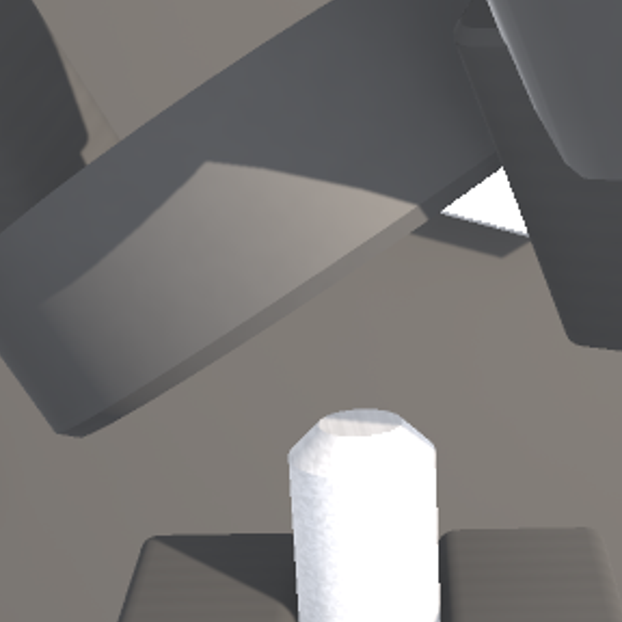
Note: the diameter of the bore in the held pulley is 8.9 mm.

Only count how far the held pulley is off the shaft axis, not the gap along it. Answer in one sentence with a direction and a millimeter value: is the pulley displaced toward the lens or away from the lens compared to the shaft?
It is displaced 0.9 mm away from the lens.

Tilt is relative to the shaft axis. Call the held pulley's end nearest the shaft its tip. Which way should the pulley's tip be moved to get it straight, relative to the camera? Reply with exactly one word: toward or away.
away

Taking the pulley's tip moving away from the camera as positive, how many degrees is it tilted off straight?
-9.1°

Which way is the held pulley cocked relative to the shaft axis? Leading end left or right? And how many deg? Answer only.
30.7 degrees right

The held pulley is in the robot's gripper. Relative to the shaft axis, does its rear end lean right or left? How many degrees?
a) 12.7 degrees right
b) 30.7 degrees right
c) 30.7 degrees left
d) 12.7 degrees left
c

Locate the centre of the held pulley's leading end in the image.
(328, 267)

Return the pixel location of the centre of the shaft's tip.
(360, 422)

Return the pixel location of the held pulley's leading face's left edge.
(72, 437)

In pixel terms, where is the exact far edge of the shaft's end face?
(359, 409)

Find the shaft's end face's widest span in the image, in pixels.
85

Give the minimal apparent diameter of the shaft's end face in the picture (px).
27

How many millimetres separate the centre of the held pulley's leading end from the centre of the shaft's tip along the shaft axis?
8.7 mm

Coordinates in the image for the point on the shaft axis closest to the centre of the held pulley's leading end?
(353, 269)

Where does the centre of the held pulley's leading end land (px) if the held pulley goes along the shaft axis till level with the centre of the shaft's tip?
(336, 418)

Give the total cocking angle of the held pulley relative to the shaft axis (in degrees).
31.9
